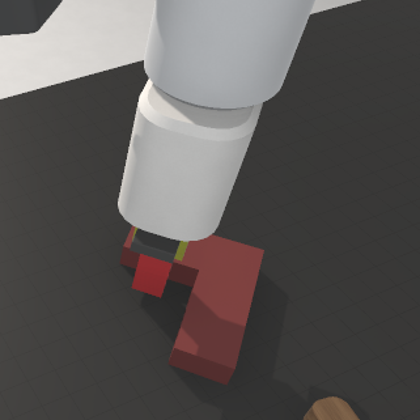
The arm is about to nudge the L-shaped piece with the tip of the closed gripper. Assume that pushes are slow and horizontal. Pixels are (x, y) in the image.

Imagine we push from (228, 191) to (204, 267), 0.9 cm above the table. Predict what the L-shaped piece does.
It slides along with almost no turn.
